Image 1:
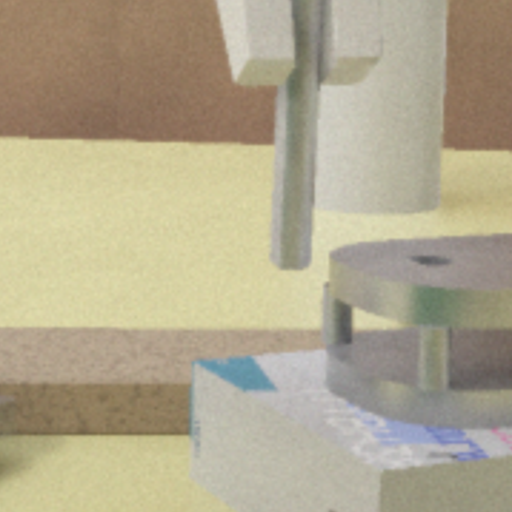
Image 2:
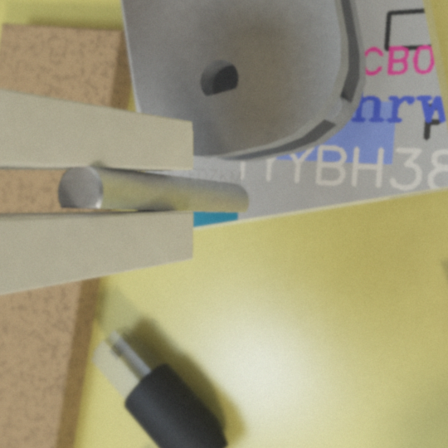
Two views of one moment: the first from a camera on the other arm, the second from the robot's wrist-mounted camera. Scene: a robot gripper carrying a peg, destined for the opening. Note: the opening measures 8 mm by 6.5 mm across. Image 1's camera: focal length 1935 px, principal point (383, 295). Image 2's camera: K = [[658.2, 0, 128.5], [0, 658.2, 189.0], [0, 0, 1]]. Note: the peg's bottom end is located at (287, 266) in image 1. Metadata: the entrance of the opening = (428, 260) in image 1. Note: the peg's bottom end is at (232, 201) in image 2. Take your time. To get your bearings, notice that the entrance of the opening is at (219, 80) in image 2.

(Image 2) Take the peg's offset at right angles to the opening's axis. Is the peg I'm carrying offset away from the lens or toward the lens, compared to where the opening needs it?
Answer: It's offset toward the lens.
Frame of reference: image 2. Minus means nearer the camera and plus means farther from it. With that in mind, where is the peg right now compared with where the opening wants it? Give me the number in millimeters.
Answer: -8.2 mm
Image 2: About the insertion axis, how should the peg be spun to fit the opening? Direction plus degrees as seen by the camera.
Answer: CCW 10°
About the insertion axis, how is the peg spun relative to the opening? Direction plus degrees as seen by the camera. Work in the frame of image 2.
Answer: CW 10°
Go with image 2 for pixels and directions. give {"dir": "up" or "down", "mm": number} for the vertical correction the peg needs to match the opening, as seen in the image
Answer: {"dir": "up", "mm": 22.2}
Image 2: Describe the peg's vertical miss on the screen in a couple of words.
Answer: Too far down
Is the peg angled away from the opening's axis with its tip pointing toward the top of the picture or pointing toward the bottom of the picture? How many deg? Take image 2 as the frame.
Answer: Down, 1°
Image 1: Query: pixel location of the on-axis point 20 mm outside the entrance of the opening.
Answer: (433, 132)
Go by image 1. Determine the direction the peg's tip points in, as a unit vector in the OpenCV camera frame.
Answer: [-0.06, 0.98, 0.20]
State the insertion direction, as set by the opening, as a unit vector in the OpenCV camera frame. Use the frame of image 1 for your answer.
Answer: [-0.04, 0.98, 0.20]
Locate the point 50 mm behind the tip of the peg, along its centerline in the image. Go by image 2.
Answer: (79, 192)
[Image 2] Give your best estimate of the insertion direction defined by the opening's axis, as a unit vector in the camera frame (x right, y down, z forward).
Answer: [0.52, 0.02, 0.85]
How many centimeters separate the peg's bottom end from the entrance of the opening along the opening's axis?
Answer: 0.02 cm
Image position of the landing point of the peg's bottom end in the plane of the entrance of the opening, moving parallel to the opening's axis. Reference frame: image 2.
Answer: (232, 201)
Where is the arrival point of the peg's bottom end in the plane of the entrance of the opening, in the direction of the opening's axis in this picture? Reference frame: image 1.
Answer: (287, 267)
